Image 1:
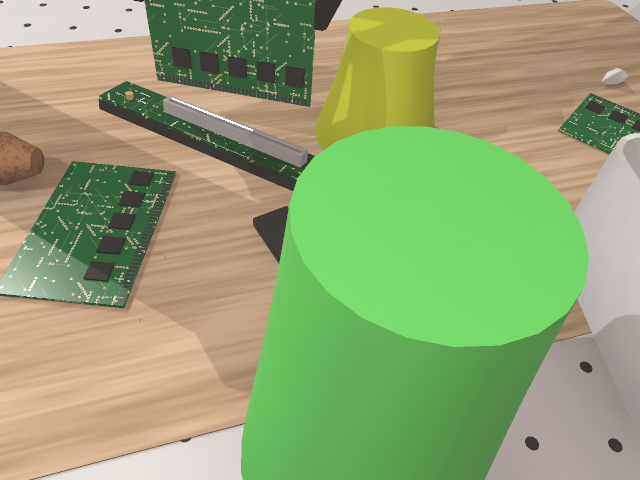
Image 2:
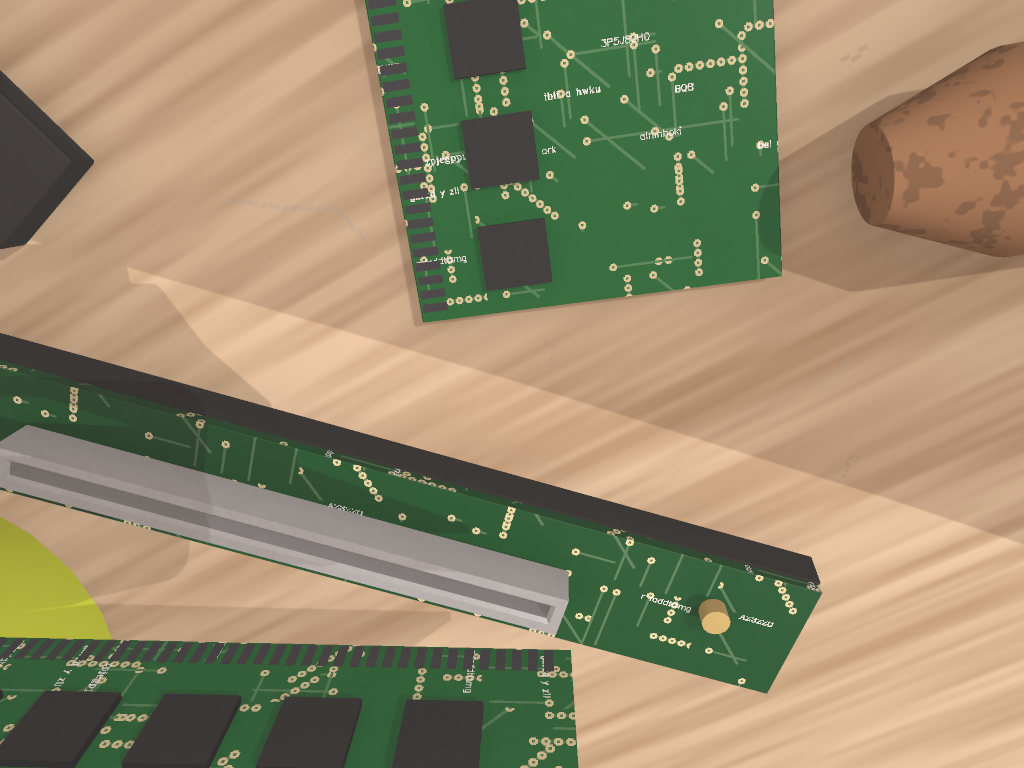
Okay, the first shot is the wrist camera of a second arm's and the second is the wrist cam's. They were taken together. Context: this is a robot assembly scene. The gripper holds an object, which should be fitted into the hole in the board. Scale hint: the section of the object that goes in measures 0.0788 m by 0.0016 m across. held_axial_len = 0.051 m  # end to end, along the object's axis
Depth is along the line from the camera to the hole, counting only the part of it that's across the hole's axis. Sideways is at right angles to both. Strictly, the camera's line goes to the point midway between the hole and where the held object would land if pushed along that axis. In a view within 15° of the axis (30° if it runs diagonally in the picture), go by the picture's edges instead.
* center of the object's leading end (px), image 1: [233, 92]
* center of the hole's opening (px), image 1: [232, 124]
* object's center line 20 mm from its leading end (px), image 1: [230, 54]
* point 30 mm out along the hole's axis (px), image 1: [232, 68]
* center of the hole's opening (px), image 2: [282, 543]
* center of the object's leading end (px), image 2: [264, 647]
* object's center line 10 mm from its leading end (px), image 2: [234, 707]
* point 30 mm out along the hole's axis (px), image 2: [181, 709]
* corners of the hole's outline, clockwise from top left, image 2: [15, 464], [543, 606], [539, 618], [14, 478]
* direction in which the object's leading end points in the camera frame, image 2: [0.03, -0.35, 0.93]
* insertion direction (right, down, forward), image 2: [0.06, -0.37, 0.93]
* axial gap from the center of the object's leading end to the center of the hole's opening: 14 mm
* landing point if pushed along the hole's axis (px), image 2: [300, 579]
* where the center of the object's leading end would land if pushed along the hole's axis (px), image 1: [233, 117]
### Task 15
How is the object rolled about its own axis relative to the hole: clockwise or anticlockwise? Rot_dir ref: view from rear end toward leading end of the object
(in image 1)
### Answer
anticlockwise
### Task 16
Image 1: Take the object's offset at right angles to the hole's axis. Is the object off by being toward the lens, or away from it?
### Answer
Away from the lens, 6 mm.
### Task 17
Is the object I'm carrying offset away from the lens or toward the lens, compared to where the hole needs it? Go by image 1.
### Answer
It's offset away from the lens.
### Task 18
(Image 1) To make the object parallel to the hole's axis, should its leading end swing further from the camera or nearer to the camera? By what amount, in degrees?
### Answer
0°
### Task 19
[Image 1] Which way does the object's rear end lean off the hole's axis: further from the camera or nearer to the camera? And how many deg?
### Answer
0°
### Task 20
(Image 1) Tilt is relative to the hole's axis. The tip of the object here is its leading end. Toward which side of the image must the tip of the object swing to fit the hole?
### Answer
Left
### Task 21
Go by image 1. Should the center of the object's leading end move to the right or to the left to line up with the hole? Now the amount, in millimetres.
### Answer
0 mm
